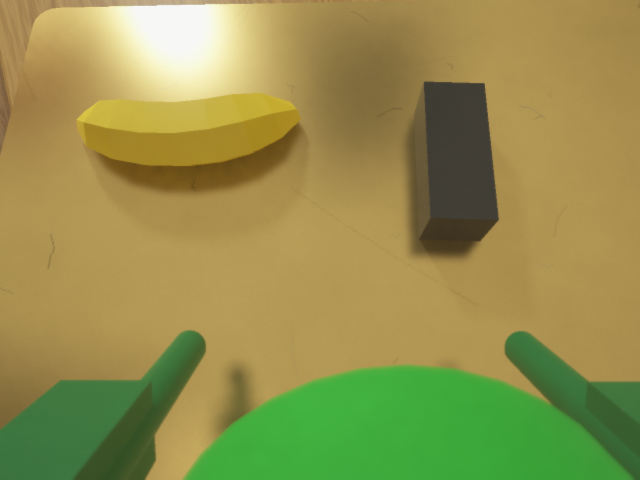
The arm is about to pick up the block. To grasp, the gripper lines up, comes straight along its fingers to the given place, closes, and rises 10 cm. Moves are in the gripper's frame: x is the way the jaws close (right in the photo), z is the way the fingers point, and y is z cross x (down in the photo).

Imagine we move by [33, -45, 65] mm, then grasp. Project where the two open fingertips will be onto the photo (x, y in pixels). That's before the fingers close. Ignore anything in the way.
[314, 188] and [529, 188]

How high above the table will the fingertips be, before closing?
10 mm

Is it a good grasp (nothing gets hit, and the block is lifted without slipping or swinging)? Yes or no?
Yes

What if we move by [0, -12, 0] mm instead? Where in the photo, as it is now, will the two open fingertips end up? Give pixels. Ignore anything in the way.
[204, 307] and [506, 308]
